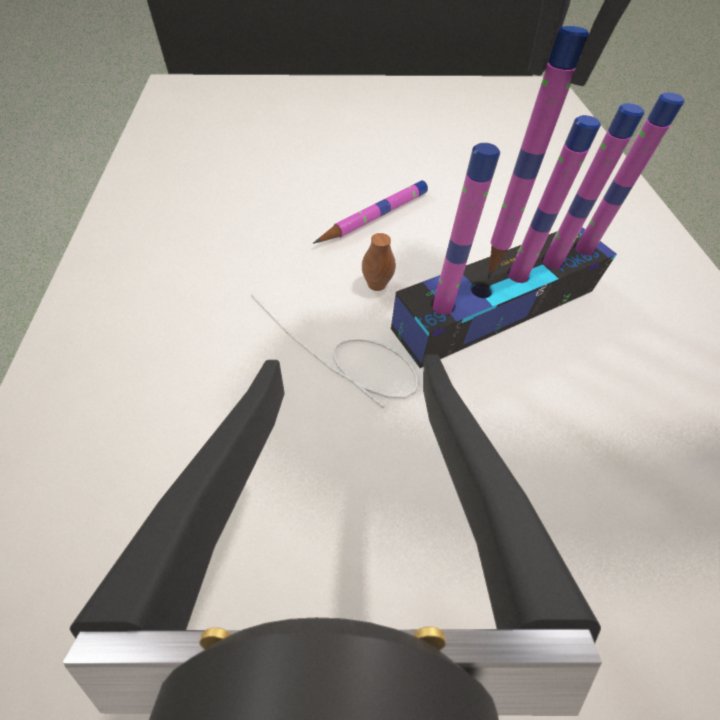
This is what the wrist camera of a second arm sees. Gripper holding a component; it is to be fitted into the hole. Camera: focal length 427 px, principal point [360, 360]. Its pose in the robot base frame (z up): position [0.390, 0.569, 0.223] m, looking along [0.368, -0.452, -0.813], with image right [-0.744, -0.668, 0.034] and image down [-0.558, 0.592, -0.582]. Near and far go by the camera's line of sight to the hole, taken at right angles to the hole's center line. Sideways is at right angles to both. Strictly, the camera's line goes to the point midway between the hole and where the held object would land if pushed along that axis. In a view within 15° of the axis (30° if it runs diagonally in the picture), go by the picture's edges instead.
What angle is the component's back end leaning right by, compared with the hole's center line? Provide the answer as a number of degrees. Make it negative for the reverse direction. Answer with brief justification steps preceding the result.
Bottom at [488, 278]
50 mm back along its center line: [514, 202]
If it were straight, that would be at [515, 206]
The difference has a component of 2.3 px left
At about 1.98 px/mm, that's 2.3 / 1.98 = 1.2 mm
Its back end leans asin(1.2 / 50) = 1° that way, so its bottom points right
Final answer: -1

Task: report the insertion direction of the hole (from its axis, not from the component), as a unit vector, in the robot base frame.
[0.00, 0.00, -1.00]

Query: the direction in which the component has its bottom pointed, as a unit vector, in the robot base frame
[-0.05, 0.06, -1.00]

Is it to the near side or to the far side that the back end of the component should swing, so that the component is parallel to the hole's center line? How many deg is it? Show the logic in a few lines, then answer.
Bottom at [488, 278]
50 mm back along its center line: [514, 202]
If it were straight, that would be at [515, 206]
The difference has a component of 4.1 px to the far side
At about 1.11 px/mm, that's 4.1 / 1.11 = 3.7 mm
Its back end leans asin(3.7 / 50) = 4° that way, so its bottom points to the near side
Final answer: 4° to the near side

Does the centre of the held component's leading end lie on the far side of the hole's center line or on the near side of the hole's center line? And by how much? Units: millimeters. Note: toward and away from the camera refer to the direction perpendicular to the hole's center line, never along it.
4.7 mm to the far side

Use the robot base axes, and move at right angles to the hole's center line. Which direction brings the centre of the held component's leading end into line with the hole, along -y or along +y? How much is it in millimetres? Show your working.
Move right ≈ -1.3 mm, along [-0.95, -0.31, 0.00]
Move to the far side ≈ -4.7 mm, along [0.31, -0.95, 0.00]
y: -1.3 × -0.31 + -4.7 × -0.95 = 4.9 mm
Final answer: 4.9 mm +y

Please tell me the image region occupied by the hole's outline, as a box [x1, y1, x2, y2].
[471, 281, 493, 297]

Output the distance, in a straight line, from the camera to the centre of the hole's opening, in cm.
27.8 cm

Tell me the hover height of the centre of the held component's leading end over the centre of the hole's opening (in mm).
6.1

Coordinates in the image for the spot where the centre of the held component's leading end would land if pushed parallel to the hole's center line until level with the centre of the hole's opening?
[486, 285]
